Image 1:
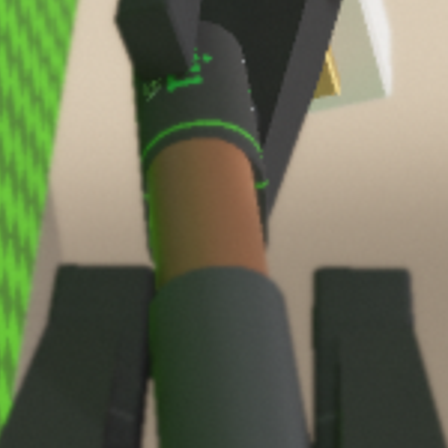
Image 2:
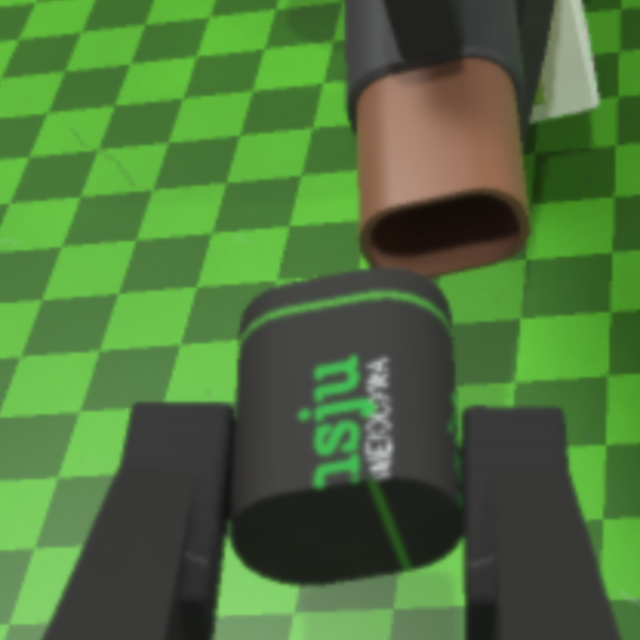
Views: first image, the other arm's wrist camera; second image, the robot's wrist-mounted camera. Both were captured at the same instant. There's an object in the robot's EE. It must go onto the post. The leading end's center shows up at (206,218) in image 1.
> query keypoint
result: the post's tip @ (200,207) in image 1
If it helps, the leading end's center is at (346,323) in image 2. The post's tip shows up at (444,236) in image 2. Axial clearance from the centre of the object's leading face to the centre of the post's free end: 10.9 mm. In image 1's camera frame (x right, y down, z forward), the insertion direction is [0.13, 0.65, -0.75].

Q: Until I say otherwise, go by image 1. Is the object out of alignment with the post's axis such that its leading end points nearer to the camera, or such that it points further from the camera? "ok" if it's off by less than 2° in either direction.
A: ok
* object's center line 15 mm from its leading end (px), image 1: (196,143)
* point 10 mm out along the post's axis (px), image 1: (193,151)
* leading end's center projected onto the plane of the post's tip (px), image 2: (345,248)

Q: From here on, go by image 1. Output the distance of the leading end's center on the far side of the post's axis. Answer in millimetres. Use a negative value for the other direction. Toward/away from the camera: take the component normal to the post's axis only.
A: 10

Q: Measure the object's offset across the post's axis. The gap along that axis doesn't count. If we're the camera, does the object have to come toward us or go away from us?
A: toward us
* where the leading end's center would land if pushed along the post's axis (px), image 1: (214,279)

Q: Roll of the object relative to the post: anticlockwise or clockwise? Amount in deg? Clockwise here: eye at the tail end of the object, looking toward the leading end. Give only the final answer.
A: 2° clockwise

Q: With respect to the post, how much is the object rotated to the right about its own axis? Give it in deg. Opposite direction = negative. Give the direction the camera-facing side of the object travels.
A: -2
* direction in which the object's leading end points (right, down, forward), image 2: [-0.04, -0.77, 0.63]
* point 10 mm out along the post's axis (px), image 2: (449,305)
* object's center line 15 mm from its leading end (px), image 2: (346,438)

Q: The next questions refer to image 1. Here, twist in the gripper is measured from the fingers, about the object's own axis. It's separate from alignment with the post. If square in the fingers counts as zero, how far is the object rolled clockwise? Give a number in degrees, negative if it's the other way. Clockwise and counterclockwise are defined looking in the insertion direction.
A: -14
